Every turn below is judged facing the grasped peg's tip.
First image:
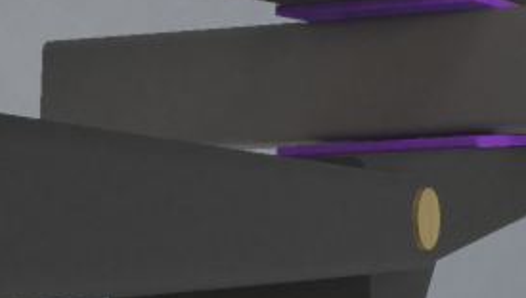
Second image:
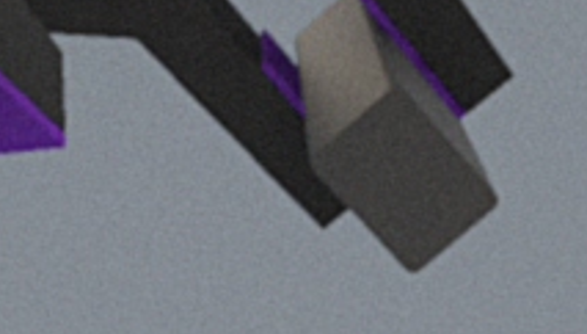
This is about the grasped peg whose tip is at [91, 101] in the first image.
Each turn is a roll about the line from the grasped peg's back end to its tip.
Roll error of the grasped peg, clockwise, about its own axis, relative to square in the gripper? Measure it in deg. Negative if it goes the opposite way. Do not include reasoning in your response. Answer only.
-2

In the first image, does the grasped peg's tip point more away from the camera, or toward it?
Away
